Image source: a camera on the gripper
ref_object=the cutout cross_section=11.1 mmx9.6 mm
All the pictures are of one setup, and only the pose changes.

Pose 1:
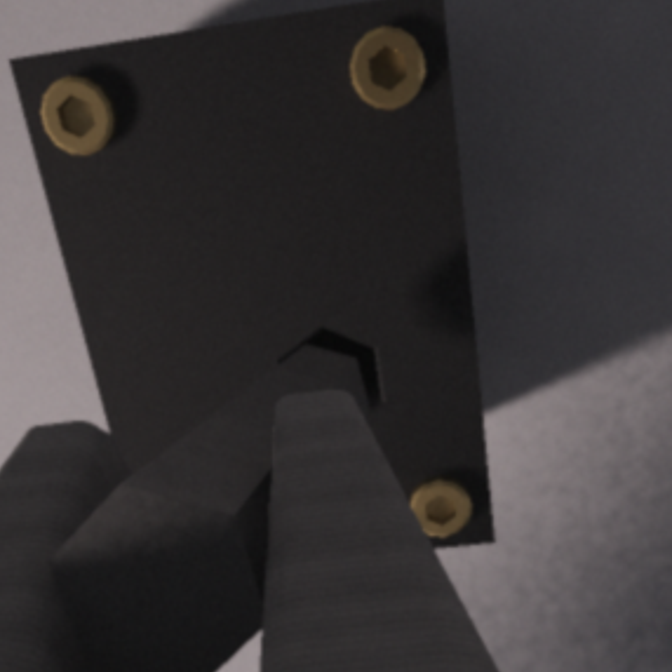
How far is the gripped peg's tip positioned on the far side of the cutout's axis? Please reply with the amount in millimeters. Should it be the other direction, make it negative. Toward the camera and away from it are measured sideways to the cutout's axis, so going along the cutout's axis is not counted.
-1.6
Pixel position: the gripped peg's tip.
(320, 394)
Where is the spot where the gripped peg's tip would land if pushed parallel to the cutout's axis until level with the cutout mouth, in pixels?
(329, 364)
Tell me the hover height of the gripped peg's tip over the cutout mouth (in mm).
10.0 mm

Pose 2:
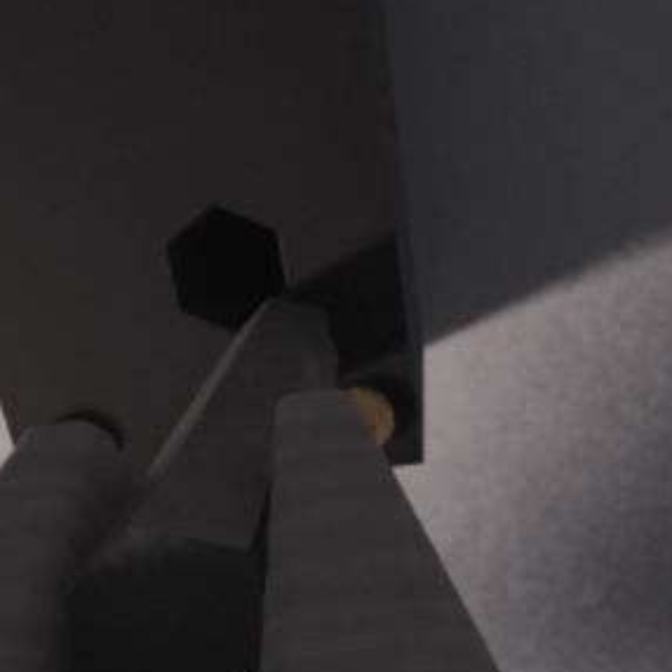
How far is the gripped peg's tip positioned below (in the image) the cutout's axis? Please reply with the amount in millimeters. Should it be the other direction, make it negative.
6.8
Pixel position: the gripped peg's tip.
(287, 347)
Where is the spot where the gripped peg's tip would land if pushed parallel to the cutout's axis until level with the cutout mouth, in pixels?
(288, 346)
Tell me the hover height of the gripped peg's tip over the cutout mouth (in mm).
0.4 mm

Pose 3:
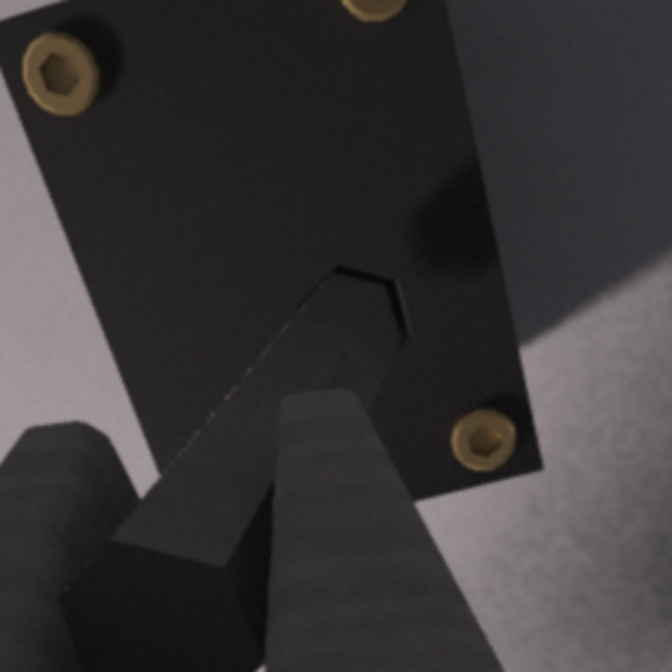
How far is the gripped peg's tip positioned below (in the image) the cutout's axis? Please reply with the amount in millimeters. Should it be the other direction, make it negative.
-1.7
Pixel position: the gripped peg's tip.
(349, 324)
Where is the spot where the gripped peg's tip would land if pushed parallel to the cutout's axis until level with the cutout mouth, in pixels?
(351, 304)
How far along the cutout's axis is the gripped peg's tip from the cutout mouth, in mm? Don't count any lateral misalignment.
Unclear from nearly end-on: about 6 to 17 mm. A look from the side would help.

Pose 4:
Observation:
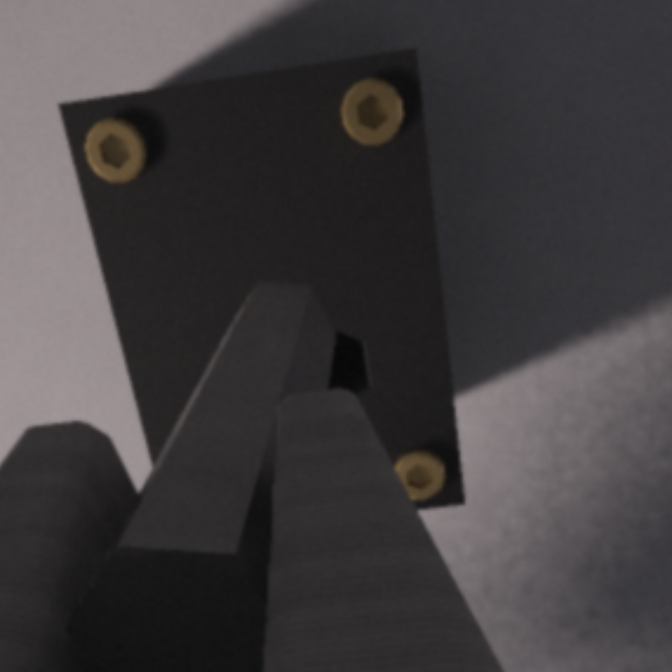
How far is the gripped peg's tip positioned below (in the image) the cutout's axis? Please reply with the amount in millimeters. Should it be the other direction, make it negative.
-12.3
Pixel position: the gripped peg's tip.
(283, 329)
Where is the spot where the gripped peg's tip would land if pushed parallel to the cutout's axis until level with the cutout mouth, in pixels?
(308, 267)
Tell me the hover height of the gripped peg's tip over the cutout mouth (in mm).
28.5 mm

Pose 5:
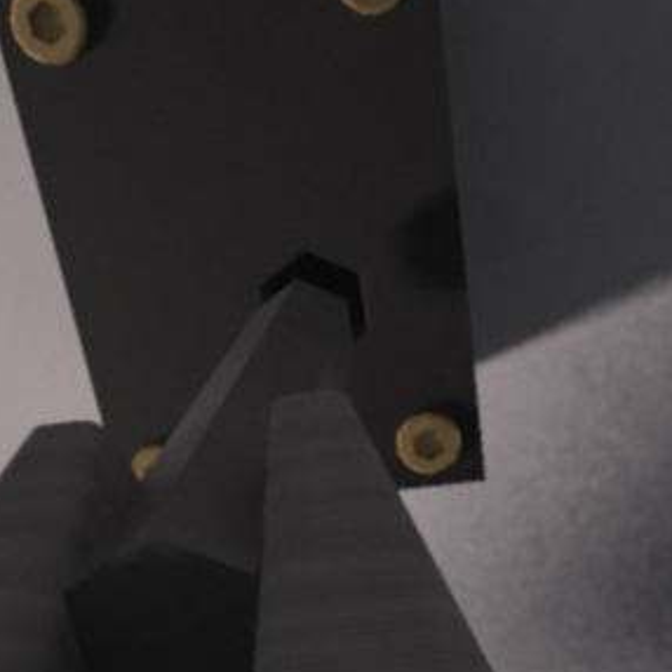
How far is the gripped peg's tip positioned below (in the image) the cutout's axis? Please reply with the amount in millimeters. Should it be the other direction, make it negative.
0.0
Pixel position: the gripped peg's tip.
(305, 331)
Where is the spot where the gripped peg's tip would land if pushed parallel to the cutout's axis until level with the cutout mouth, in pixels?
(315, 309)
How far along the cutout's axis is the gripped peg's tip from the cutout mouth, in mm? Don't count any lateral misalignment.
Unclear from nearly end-on: about 7 to 18 mm. A look from the side would help.
